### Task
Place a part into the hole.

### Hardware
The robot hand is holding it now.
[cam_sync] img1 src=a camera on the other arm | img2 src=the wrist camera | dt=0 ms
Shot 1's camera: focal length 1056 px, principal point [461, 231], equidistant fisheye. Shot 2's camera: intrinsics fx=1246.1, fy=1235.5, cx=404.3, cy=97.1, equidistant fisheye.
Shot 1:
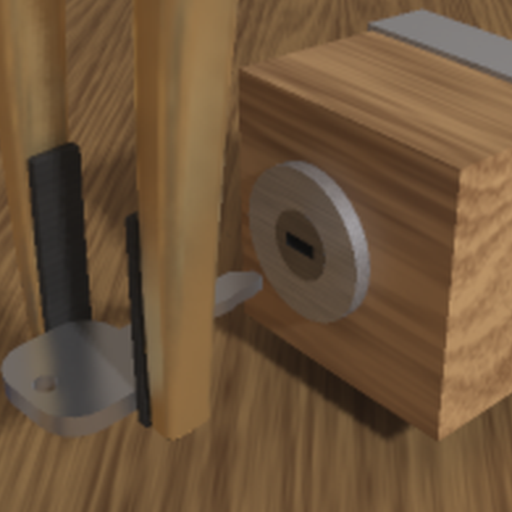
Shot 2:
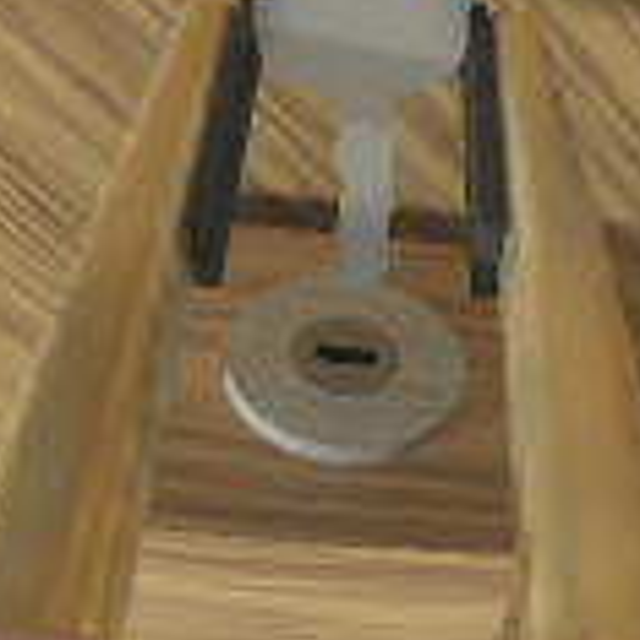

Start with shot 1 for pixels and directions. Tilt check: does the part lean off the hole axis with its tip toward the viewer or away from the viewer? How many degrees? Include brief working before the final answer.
If it were straight, the part would be seen about 58° from end-on
It's seen about 53° from end-on
Its back end leans 58 - 53 = 5° toward the viewer, so its tip points away from the viewer
Answer: Away, 5 degrees
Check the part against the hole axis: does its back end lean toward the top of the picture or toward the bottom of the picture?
Down
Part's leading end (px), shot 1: [257, 279]
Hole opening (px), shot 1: [299, 245]
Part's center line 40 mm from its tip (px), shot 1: [70, 380]
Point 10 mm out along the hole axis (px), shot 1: [255, 265]
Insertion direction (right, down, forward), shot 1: [0.66, -0.32, 0.68]
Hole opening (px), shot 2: [345, 355]
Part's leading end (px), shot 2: [355, 280]
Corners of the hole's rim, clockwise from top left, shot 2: [314, 344], [376, 350], [376, 366], [313, 360]
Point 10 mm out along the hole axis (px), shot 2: [355, 296]
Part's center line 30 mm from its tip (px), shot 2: [360, 68]
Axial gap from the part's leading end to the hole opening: 9.7 mm
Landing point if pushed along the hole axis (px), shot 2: [345, 337]
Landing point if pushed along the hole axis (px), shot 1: [300, 260]
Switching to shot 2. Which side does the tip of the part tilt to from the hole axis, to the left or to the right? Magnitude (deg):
Right, 6 degrees
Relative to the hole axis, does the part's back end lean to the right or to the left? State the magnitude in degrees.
Left, 6 degrees
